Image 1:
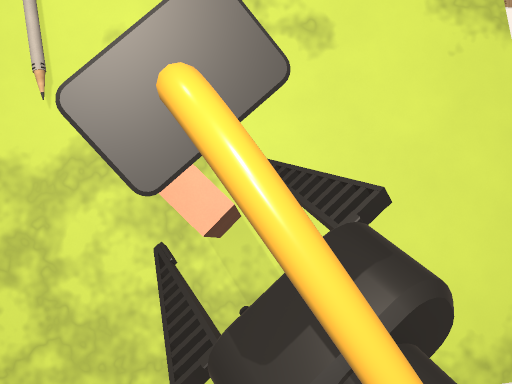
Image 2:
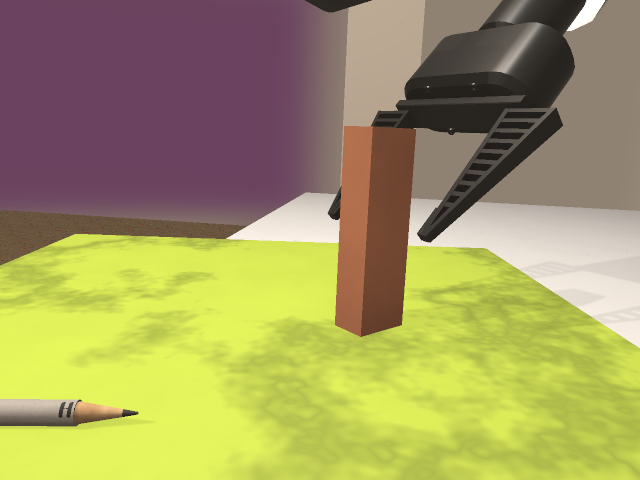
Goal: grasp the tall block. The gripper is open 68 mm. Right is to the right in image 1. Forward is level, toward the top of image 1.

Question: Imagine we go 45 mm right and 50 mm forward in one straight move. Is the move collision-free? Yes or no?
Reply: No
